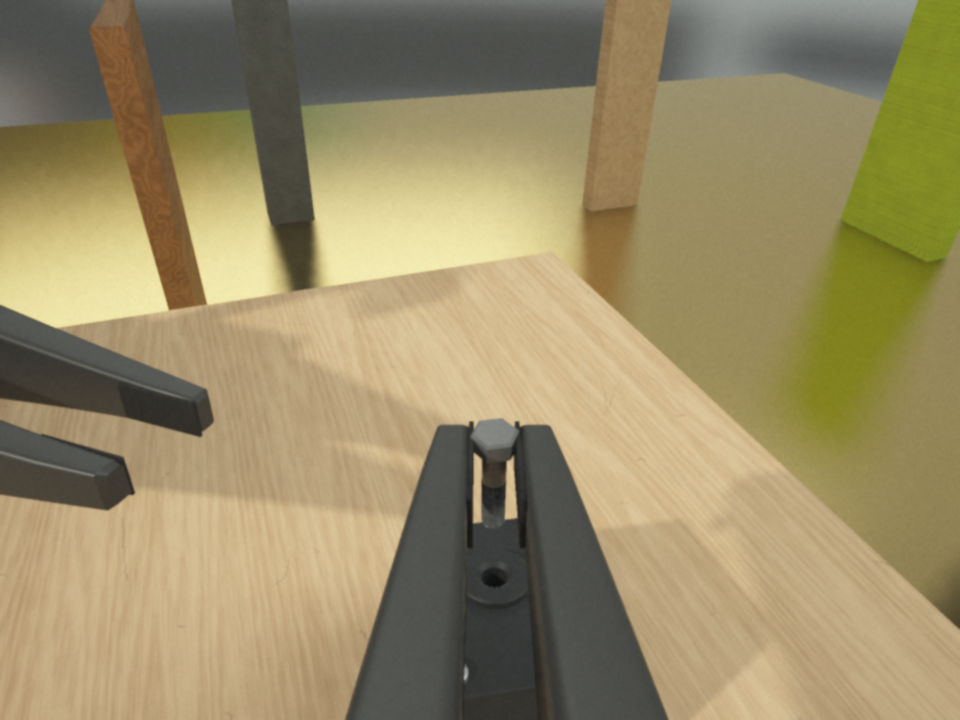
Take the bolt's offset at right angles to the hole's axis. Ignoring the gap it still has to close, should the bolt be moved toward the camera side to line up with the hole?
No
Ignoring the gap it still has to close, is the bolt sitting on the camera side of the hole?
Yes
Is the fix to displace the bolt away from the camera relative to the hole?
Yes
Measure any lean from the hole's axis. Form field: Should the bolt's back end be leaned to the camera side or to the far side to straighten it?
The back end should be leaned 10° to the far side.
